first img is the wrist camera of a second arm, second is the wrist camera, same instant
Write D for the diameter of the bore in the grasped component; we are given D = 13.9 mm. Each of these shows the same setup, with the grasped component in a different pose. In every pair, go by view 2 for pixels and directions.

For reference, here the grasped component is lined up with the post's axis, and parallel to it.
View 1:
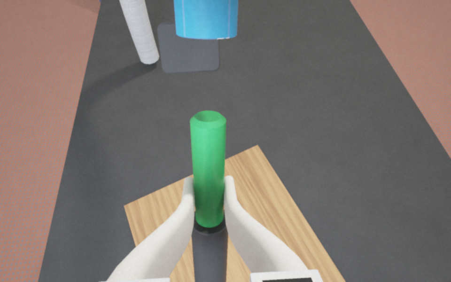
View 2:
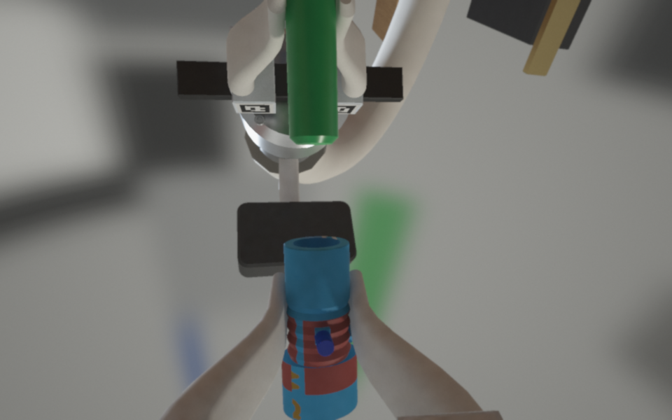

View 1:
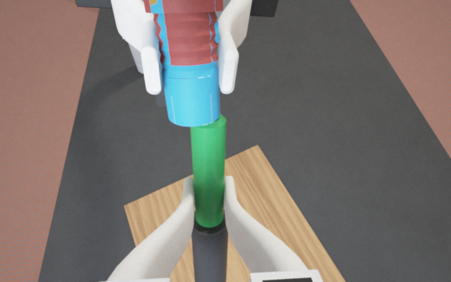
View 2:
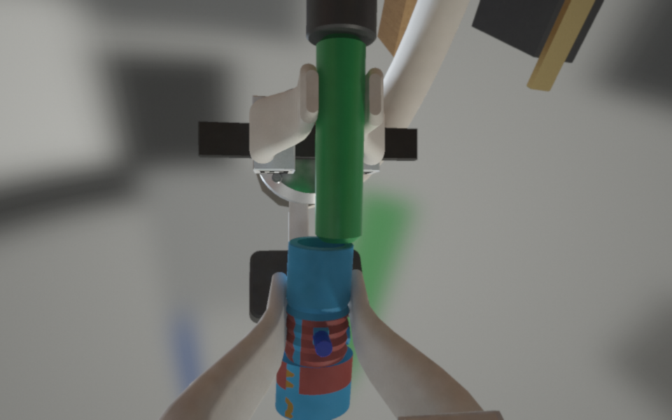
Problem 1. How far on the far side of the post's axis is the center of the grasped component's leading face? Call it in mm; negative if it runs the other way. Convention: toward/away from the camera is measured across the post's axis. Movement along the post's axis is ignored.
0
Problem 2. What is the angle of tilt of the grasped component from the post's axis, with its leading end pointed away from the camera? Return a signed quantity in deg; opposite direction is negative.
0.0
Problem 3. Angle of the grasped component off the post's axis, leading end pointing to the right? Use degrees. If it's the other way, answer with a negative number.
2.4
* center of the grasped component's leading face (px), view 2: [321, 242]
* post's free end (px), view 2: [338, 240]

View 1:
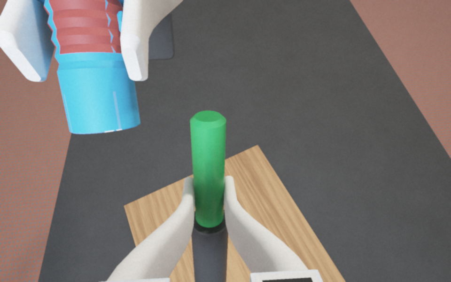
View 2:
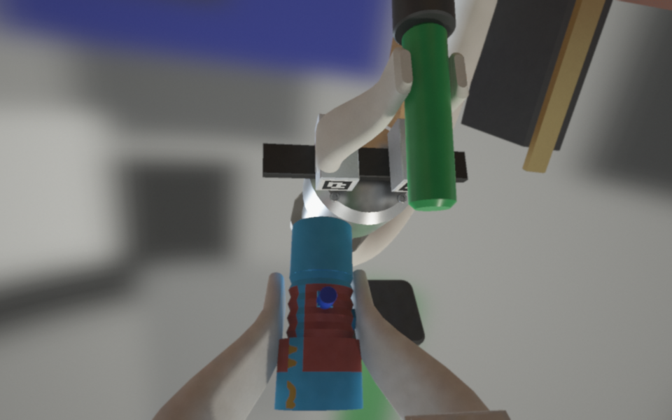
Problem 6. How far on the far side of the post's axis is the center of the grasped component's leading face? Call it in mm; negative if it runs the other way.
8
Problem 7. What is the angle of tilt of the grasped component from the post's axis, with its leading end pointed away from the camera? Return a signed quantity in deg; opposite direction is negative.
17.8
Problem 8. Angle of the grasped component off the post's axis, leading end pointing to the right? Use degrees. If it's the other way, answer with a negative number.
-1.4
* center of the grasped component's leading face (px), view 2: [322, 228]
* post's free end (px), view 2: [432, 208]
